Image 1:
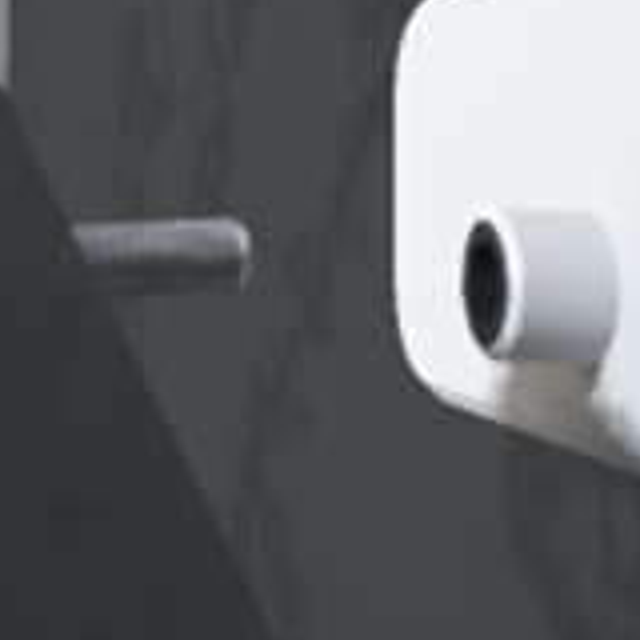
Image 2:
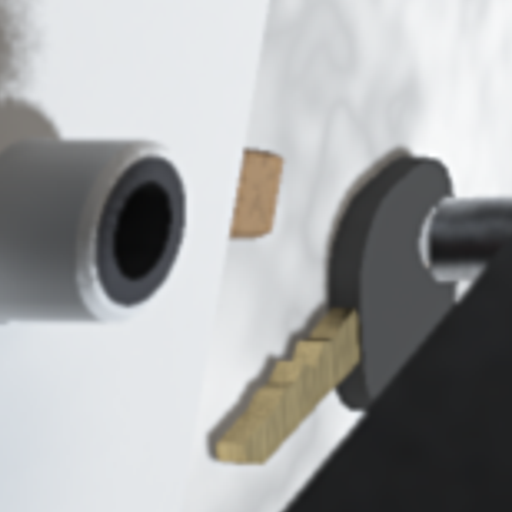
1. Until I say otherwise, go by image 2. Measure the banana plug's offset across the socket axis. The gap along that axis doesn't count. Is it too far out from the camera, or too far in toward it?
Too far out from the camera, 1 mm.
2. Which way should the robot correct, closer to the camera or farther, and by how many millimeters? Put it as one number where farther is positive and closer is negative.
-1 mm
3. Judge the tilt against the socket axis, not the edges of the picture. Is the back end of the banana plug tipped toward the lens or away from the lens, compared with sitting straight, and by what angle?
Toward the lens, 5°
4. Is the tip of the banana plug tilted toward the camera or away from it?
away
